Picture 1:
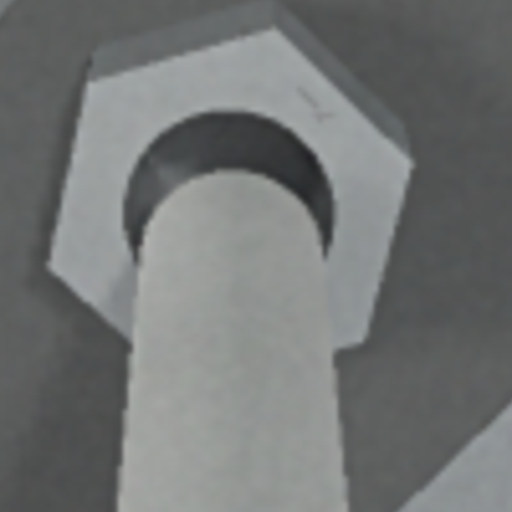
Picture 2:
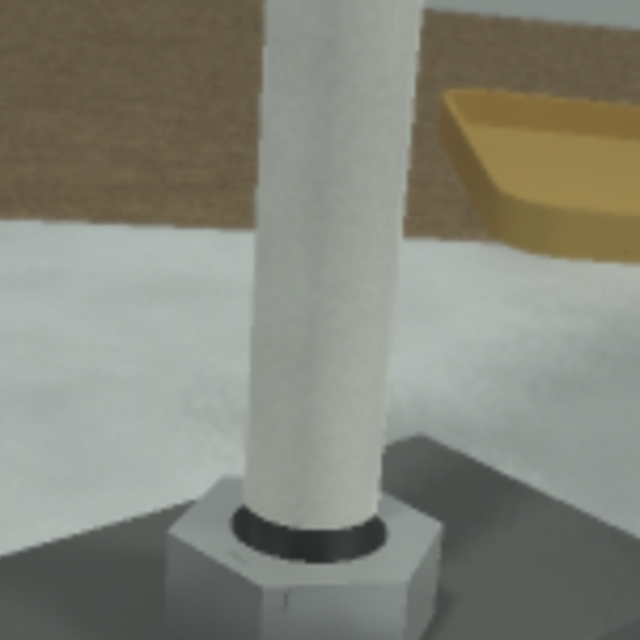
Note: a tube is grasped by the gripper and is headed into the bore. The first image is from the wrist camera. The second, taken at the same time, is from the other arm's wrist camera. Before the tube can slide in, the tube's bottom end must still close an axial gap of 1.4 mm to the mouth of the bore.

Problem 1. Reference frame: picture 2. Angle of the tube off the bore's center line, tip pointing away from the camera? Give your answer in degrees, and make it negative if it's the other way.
0.0

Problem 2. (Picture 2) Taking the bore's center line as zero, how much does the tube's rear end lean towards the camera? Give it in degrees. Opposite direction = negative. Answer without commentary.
0.0

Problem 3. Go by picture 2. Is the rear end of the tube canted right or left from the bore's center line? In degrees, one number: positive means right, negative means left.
0.0

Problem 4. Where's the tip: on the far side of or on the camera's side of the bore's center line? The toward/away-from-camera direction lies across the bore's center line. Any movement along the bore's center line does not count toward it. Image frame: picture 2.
Far side

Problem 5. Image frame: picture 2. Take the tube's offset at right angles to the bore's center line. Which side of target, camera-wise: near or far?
Far.
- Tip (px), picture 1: (231, 261)
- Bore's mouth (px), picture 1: (229, 215)
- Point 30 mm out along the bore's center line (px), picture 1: (229, 365)
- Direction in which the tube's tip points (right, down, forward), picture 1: [-0.03, -0.48, 0.87]
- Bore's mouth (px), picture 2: (309, 527)
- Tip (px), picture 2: (311, 500)
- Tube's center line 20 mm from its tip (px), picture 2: (325, 287)
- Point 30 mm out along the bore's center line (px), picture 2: (332, 194)
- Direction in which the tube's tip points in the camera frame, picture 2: [-0.14, 0.87, 0.48]
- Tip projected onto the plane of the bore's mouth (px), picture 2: (310, 514)
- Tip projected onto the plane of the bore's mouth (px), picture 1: (231, 255)
